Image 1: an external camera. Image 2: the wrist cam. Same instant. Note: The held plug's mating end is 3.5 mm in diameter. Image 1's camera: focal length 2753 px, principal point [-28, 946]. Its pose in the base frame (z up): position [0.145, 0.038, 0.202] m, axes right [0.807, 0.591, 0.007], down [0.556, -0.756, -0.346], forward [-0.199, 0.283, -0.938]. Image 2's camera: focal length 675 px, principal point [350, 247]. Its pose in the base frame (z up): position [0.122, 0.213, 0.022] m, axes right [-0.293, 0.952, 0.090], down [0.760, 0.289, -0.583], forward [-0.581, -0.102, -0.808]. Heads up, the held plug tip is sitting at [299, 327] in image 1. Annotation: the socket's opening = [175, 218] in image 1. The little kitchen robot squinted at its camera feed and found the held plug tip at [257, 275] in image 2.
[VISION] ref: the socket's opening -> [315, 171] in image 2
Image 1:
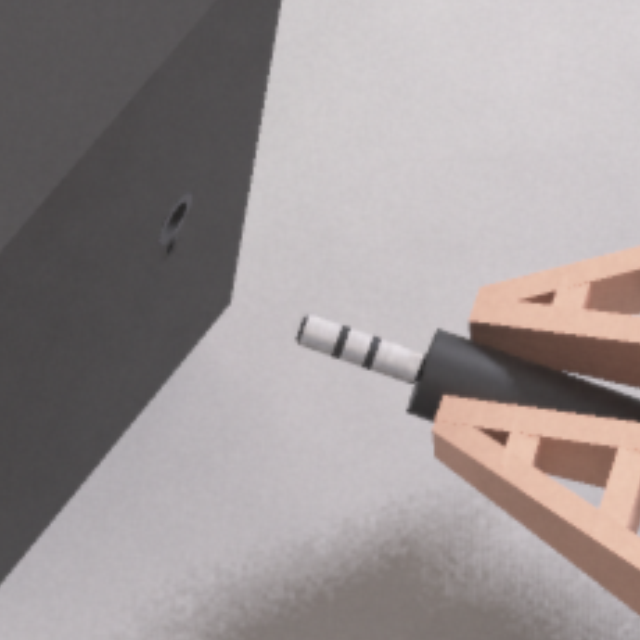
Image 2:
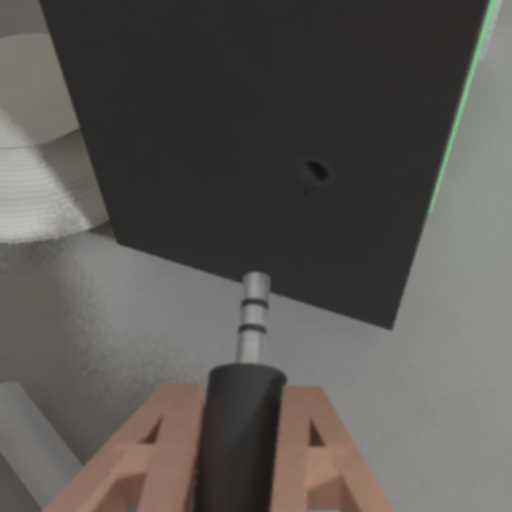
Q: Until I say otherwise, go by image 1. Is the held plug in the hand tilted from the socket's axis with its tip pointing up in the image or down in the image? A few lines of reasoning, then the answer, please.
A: Tip at [299, 327]
20 mm back along its center line: [474, 389]
If it were straight, that would be at [455, 424]
The difference has a component of 39.9 px up in the image
At about 9.66 px/mm, that's 39.9 / 9.66 = 4.1 mm
Its rear end leans asin(4.1 / 20) = 12° that way, so its tip points down in the image
So: down
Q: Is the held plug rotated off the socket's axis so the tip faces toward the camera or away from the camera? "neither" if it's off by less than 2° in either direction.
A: toward
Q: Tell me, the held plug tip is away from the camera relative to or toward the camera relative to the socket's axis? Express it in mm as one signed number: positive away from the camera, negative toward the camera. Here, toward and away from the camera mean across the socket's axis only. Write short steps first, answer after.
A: Image 1: tip at [299, 327], socket at [175, 218]
Image 2: tip at [257, 275], socket at [315, 171]
Let g be the gap along the axis, d the offset away from image 1's camera, and s the offset downward in image 1
s ≈ 2.9 mm
In image 1 it looks 17.4 mm out along the axis: 0.96 g + 0.28 d = 17.4
In image 2 it looks -1.1 mm across the axis (right is positive): 0.71 d - 0.7 s = -1.1
Solving: g = 17.7 mm, d = 1.3 mm
So: 1.3
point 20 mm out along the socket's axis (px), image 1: [329, 313]
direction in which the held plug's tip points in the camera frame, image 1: [-0.94, -0.34, 0.03]
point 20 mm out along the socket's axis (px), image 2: [263, 281]
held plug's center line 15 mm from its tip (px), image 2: [247, 385]
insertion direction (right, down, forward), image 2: [0.29, -0.76, 0.58]
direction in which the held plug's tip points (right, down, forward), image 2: [0.01, -0.86, 0.52]
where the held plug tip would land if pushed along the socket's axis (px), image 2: [302, 180]
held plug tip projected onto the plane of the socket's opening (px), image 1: [164, 244]
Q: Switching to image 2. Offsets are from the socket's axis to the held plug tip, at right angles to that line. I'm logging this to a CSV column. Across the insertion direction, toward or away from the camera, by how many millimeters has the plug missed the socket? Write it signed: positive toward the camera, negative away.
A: -3.0
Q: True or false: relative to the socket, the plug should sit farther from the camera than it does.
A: False
